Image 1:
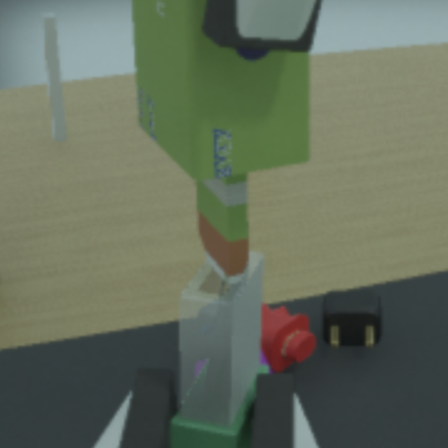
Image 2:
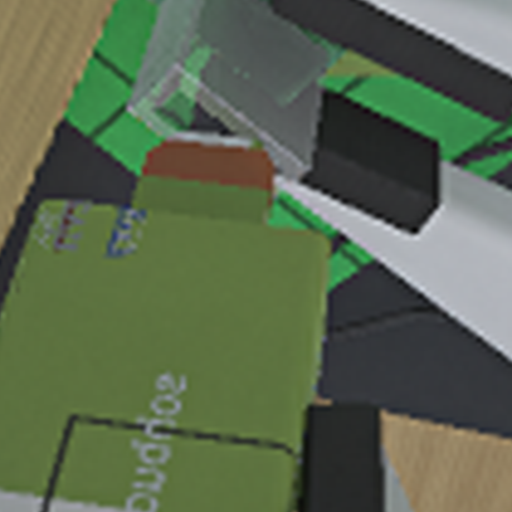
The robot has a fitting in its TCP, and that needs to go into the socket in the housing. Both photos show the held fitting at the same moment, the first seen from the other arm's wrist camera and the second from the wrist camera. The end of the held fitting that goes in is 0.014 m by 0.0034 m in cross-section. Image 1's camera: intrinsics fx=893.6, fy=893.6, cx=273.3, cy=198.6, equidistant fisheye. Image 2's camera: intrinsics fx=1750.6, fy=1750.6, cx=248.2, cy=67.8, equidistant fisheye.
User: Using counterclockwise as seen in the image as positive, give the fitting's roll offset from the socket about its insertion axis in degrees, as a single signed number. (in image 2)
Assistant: 38

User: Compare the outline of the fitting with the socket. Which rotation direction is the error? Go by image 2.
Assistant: Counterclockwise

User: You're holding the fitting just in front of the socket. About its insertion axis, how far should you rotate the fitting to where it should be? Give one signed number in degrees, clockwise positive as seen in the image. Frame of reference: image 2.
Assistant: +38°

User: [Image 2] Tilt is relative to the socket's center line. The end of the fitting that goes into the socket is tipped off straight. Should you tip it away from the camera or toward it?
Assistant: away

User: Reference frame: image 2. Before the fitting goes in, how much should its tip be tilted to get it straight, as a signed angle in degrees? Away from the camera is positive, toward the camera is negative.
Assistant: +3°

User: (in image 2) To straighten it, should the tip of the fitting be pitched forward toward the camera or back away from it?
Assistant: The tip should be pitched back away from the camera.
